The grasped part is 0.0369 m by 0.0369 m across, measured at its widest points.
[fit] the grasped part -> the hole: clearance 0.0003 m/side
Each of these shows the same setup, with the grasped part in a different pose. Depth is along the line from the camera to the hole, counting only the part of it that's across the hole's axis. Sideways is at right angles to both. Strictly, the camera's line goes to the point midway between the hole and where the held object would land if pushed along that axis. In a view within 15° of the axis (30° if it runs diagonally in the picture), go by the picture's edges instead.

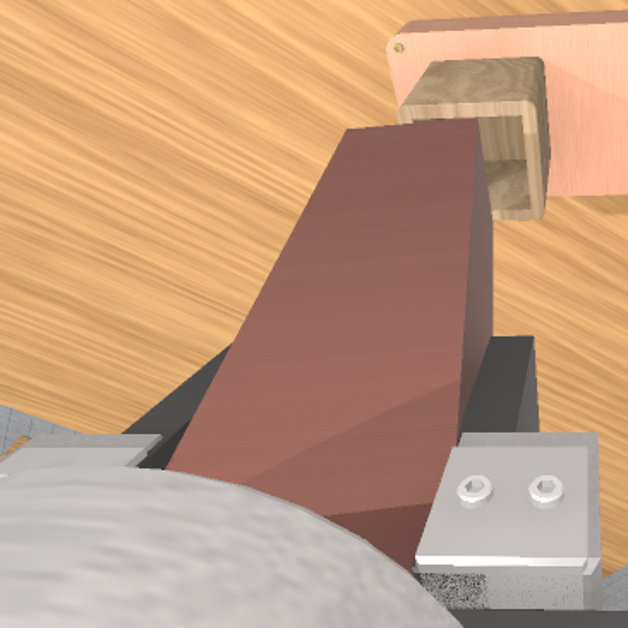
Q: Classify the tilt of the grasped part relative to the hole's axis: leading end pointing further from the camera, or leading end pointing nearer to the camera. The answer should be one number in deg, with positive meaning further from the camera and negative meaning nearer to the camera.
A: 4
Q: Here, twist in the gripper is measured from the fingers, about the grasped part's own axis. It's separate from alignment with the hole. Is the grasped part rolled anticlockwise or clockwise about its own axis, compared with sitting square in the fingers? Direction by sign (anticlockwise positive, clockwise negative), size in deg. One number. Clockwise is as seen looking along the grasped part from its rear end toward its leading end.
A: 0
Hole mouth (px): (474, 166)
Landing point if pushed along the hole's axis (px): (445, 137)
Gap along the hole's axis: 30 mm

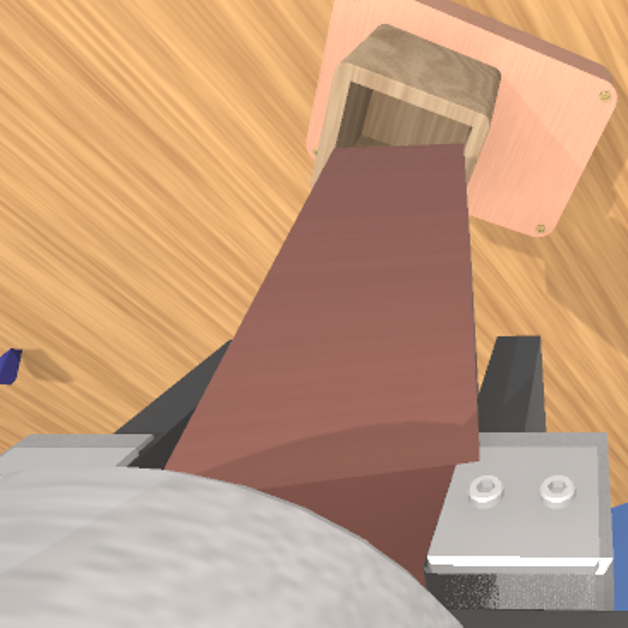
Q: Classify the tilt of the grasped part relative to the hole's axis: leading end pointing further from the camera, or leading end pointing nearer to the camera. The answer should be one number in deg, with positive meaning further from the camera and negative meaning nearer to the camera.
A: 8
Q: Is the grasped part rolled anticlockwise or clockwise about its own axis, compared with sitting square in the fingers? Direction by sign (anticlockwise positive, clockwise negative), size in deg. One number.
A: -4
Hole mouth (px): (397, 156)
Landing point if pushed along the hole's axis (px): (414, 183)
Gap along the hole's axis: 12 mm

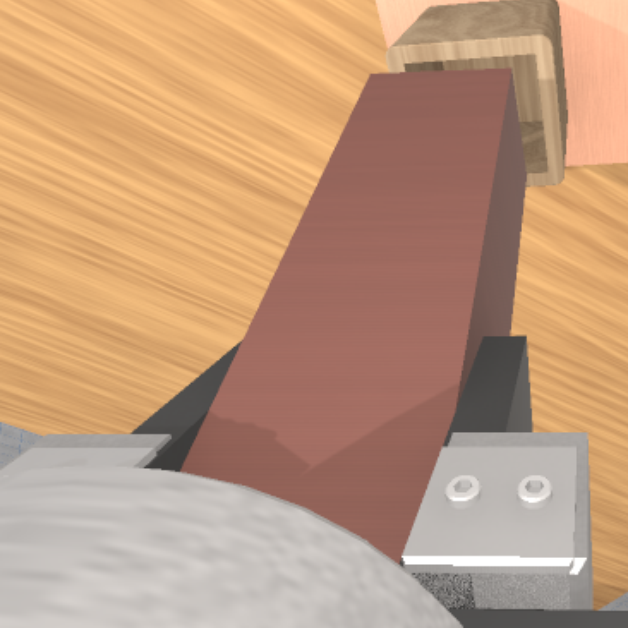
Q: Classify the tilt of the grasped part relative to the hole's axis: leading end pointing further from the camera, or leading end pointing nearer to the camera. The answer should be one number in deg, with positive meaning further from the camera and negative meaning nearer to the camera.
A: -11
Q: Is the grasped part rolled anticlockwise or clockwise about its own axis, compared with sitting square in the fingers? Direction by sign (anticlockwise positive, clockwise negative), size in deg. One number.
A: 0
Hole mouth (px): (479, 120)
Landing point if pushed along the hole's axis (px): (461, 113)
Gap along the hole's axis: 11 mm

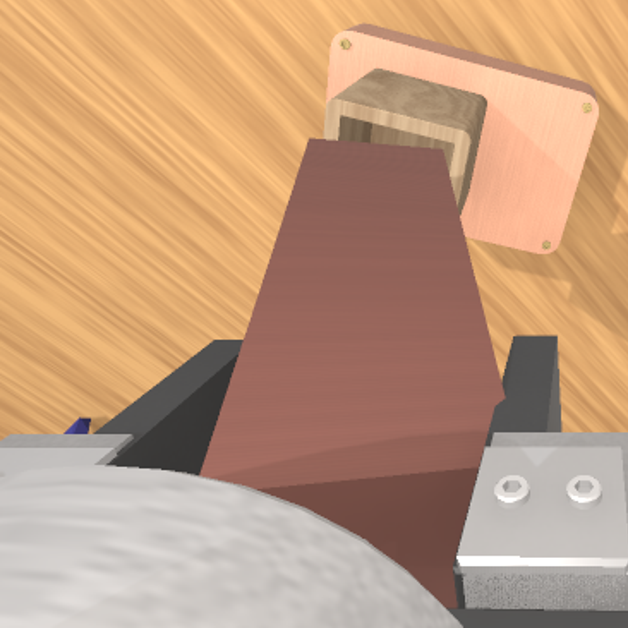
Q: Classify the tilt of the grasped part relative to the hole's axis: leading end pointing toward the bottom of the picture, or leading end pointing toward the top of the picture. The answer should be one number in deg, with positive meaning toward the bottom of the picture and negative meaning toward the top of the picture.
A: -2
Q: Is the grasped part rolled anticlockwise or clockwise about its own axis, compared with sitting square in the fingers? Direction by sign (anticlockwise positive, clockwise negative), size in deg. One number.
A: -14
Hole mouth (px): (391, 180)
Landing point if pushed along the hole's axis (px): (395, 173)
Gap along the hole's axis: 23 mm

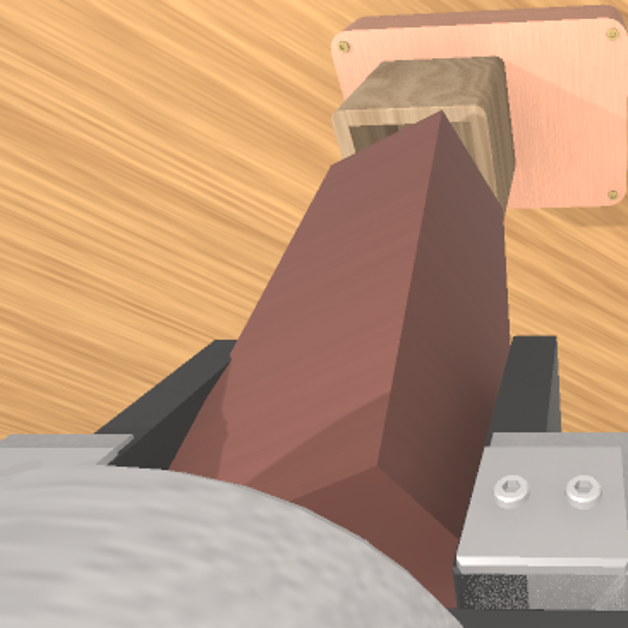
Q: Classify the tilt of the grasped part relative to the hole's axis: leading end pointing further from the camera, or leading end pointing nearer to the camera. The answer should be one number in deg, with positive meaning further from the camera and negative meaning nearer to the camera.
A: 6
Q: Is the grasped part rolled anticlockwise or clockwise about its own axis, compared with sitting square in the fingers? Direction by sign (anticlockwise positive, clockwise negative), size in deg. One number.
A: 22
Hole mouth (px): (421, 178)
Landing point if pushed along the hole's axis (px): (427, 173)
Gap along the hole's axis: 9 mm

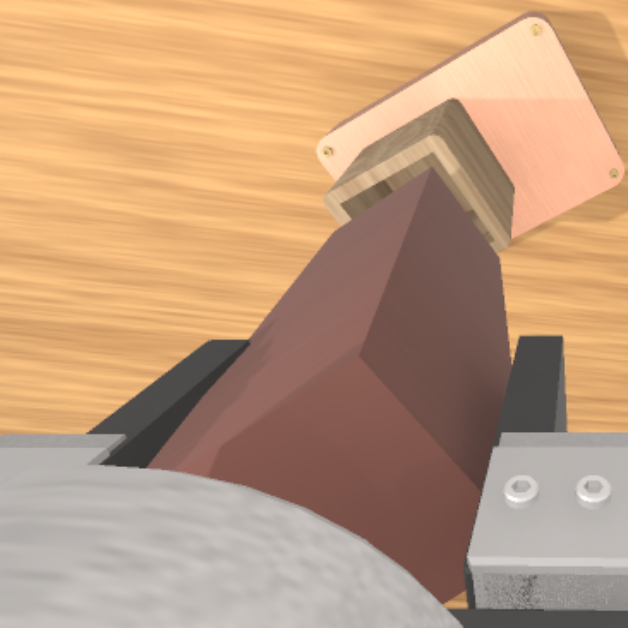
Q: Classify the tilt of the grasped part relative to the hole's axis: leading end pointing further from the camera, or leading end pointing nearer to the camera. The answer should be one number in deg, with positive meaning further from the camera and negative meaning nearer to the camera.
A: 11
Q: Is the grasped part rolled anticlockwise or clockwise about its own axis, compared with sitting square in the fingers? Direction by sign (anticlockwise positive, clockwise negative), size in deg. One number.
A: 30
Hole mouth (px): (418, 222)
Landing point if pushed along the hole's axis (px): (427, 224)
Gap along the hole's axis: 15 mm

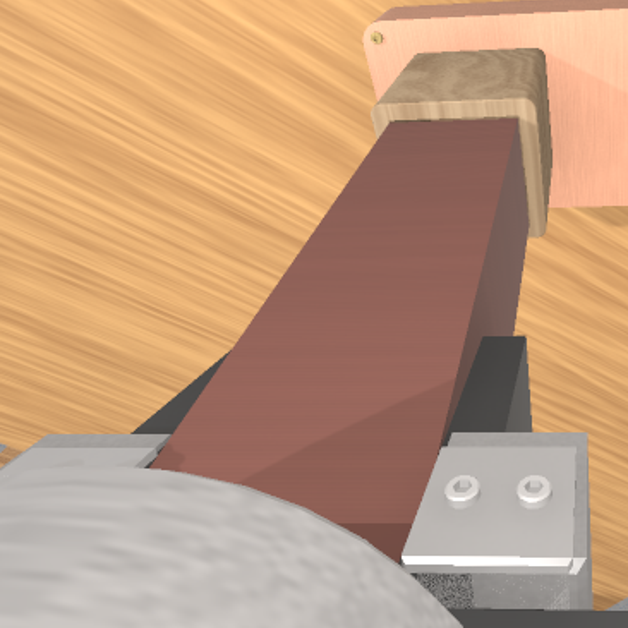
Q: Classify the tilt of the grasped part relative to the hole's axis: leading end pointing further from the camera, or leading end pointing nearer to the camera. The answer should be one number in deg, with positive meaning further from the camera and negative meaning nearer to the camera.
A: 0
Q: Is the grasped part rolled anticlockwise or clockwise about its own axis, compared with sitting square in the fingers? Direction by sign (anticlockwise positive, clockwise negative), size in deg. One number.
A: 0
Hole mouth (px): (463, 176)
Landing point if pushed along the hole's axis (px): (463, 176)
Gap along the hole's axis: 1 mm

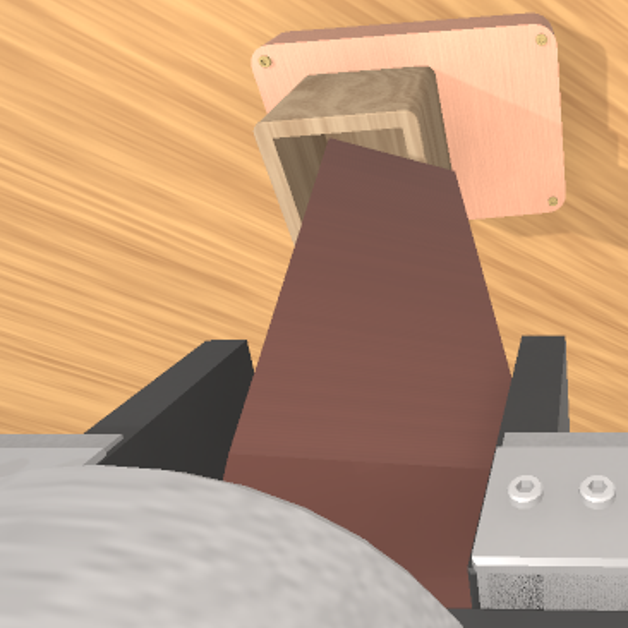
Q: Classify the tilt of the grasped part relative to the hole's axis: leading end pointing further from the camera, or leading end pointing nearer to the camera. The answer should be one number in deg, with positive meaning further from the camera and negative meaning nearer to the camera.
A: 9
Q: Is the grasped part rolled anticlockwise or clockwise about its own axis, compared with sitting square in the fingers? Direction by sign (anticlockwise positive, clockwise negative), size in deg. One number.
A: -25
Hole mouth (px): (353, 189)
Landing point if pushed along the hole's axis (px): (382, 201)
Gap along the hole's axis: 5 mm
